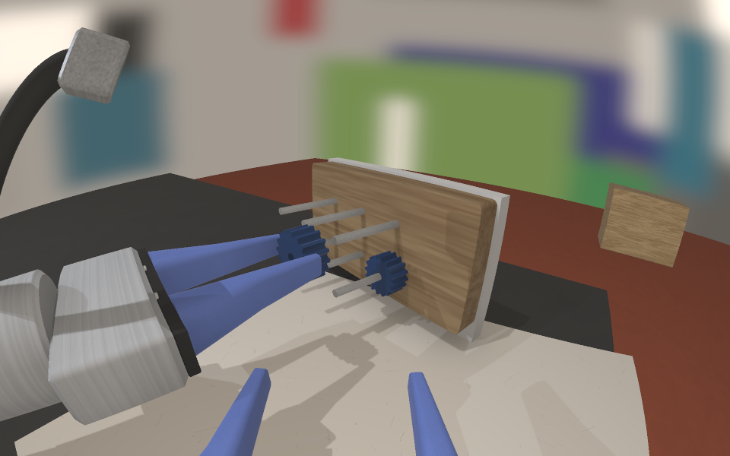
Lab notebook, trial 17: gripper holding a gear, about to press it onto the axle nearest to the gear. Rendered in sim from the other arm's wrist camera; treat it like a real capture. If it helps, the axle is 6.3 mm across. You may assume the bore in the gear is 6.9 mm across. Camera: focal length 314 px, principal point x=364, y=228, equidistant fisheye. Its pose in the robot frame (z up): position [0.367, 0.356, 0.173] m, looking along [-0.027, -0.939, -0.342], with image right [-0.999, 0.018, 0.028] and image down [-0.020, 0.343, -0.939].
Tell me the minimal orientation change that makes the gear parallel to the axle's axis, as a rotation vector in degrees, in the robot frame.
[0, 0, -6]

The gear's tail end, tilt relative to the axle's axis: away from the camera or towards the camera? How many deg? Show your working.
Leading end at x=312, y=250
10 mm back along its center line: x=300, y=255
If it were straight, that would be at x=299, y=254
The difference has a component of 0.6 px towards the camera
At about 0.66 px/mm, that's 0.6 / 0.66 = 0.9 mm
Its tail end leans asin(0.9 / 10) = 5° that way, so its leading end points away from the camera
Answer: towards, 5°

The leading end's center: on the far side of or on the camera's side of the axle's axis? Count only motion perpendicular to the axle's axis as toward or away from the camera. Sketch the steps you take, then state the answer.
Leading end at x=312, y=250, axle at x=334, y=240
Gap along the axis ≈ 19.1 mm
Pushed straight on, it lands at x=336, y=244
Its miss has a component of 1.6 px towards the camera
Scale that way ≈ 0.77 px/mm
Offset = 1.6 / 0.77 = 2.1 mm
Answer: camera's side

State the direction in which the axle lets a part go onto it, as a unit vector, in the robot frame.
[-0.78, -0.63, 0.00]

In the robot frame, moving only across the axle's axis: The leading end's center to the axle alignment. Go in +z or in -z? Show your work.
Move down in the image ≈ -2.6 mm, along [-0.29, 0.35, -0.89]
Move away from the camera ≈ 2.1 mm, along [0.56, -0.69, -0.45]
z: -2.6 × -0.89 + 2.1 × -0.45 = 1.4 mm
Answer: +z
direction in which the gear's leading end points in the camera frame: [0.69, -0.23, 0.68]
